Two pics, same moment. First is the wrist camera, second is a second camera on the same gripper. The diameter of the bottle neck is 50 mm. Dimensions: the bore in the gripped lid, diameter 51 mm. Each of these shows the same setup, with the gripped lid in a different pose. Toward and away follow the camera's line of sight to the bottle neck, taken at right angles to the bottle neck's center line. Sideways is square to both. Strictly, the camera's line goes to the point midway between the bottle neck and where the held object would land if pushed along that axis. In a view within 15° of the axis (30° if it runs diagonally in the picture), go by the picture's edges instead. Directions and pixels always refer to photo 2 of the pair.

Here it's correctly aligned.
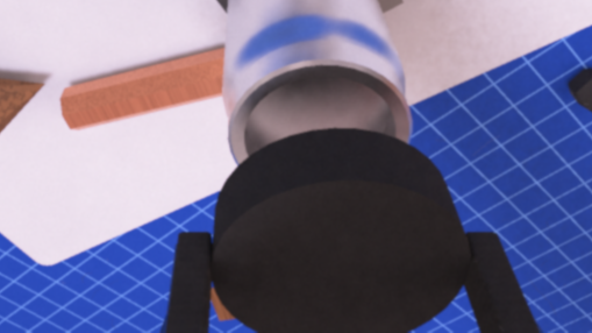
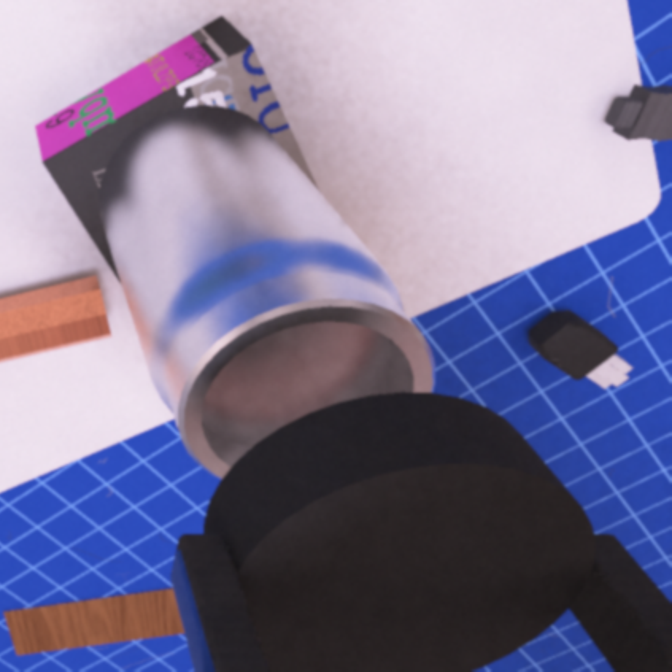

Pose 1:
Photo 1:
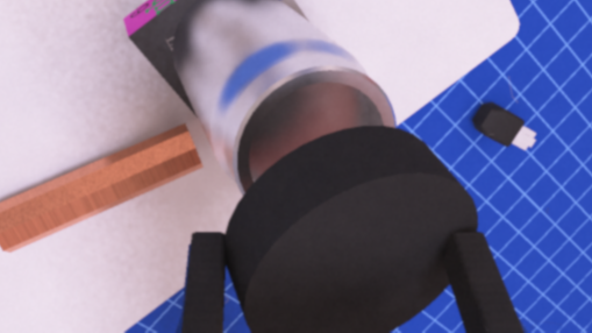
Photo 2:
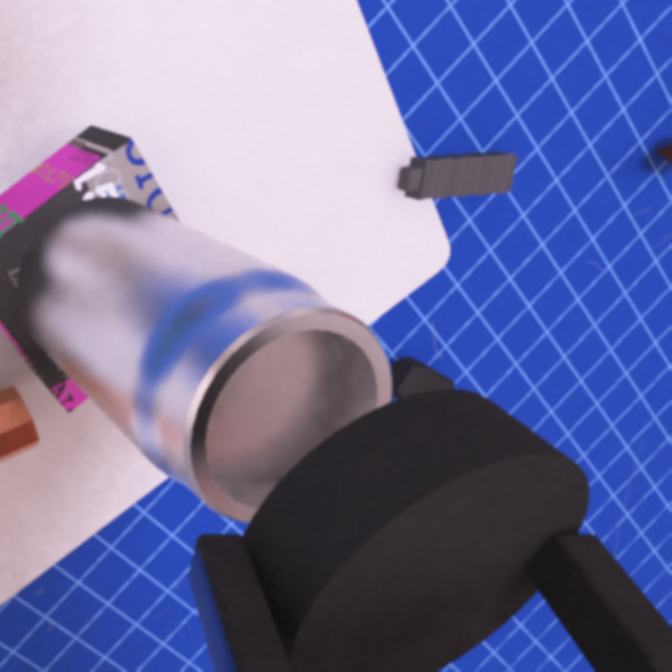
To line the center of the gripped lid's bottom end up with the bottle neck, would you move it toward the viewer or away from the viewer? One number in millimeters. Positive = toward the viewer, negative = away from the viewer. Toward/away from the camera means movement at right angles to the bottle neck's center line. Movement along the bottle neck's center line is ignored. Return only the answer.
-6.6
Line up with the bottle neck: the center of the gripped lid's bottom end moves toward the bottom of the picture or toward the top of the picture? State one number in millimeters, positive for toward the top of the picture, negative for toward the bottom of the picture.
5.4
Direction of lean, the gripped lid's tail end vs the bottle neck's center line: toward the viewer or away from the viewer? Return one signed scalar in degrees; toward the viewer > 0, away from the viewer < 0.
-10
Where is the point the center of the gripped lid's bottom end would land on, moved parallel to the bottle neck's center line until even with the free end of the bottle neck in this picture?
(257, 428)

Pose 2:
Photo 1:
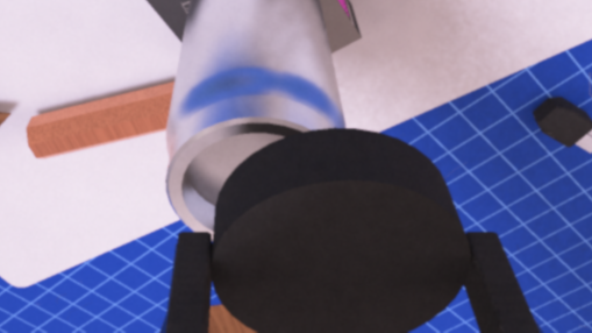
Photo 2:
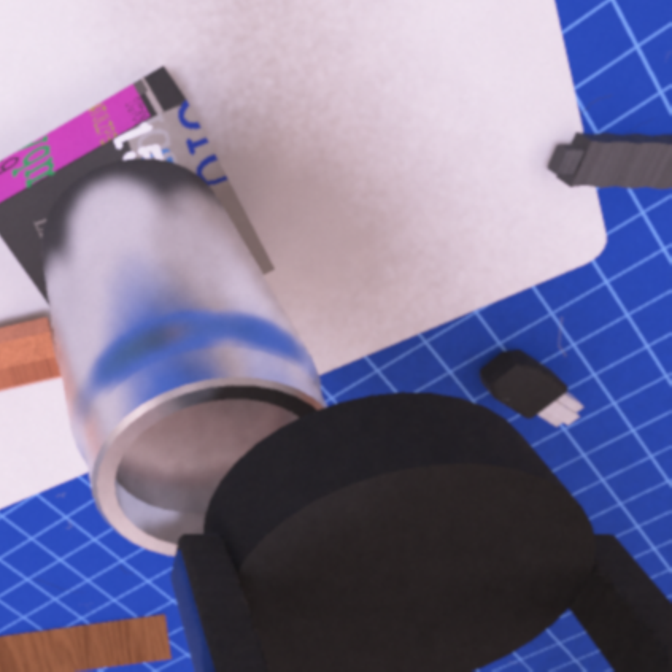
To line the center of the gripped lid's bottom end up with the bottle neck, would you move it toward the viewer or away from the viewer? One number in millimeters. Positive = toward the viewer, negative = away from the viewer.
-3.7
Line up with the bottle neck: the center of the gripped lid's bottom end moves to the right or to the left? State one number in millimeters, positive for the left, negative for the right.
21.2
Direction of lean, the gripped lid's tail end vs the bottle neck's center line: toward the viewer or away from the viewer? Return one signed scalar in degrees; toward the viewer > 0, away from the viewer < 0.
0
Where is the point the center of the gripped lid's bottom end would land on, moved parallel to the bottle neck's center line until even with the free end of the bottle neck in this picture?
(318, 428)

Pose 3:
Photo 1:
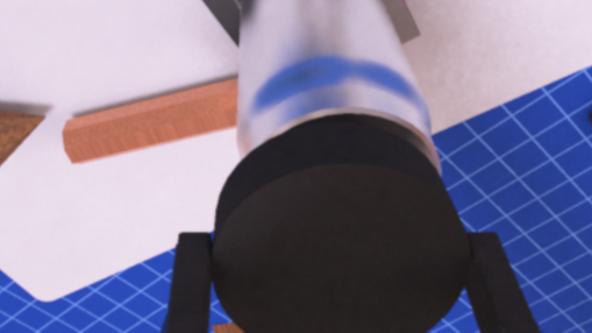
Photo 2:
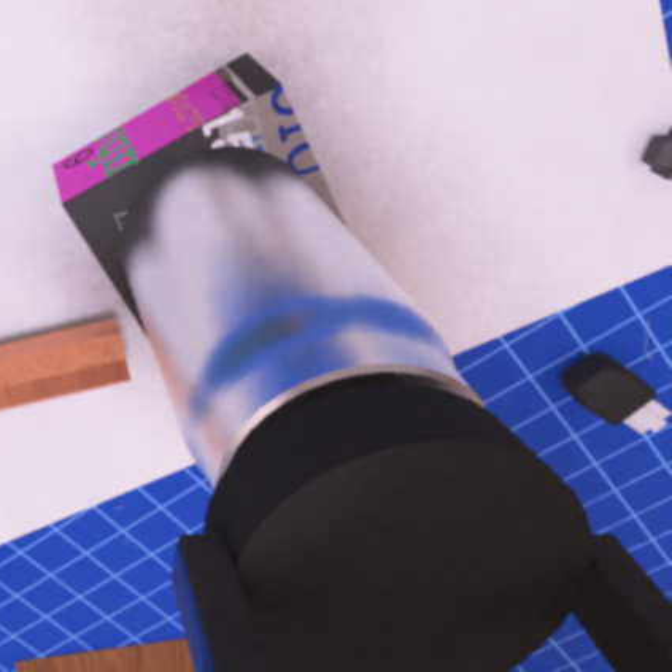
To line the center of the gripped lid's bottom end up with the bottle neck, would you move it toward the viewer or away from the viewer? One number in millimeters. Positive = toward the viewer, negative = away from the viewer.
-4.2
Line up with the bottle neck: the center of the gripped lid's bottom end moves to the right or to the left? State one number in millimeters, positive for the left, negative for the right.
-2.5
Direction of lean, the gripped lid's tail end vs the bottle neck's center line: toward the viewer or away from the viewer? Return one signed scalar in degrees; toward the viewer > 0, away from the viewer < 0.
6
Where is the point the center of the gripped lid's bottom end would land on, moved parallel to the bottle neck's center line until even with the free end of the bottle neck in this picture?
(333, 467)

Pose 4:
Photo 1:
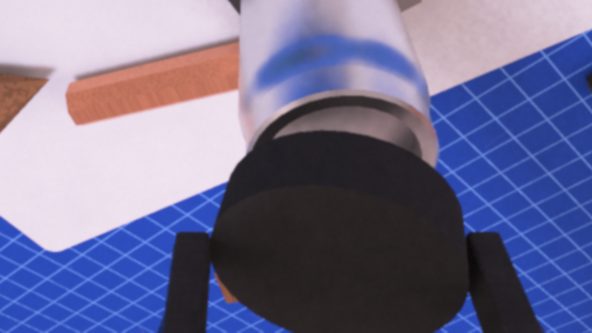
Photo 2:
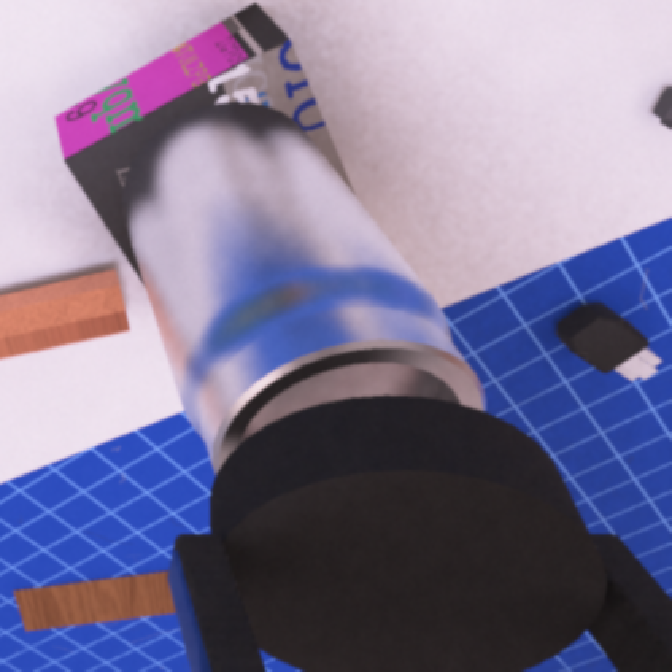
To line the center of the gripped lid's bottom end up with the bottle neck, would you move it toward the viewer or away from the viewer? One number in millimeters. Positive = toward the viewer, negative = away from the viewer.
-4.1
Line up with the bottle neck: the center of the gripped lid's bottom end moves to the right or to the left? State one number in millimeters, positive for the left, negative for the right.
-1.0
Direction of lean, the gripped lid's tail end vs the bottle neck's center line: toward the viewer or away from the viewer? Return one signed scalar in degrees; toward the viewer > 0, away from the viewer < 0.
7
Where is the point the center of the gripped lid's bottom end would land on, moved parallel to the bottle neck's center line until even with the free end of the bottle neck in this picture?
(336, 433)

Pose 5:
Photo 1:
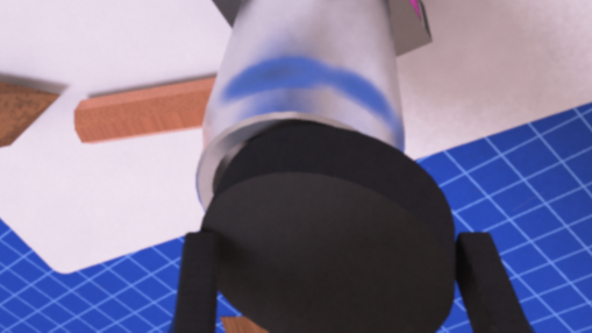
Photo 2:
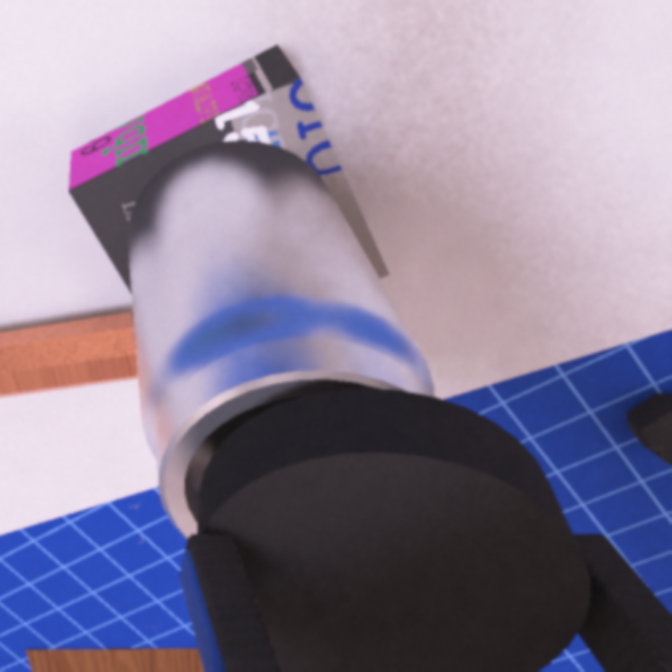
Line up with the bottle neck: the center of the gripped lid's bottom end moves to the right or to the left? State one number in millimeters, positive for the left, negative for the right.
7.9
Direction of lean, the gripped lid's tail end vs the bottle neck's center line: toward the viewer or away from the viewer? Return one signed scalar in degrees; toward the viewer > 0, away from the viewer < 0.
4
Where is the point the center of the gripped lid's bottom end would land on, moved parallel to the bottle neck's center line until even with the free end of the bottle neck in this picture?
(355, 491)
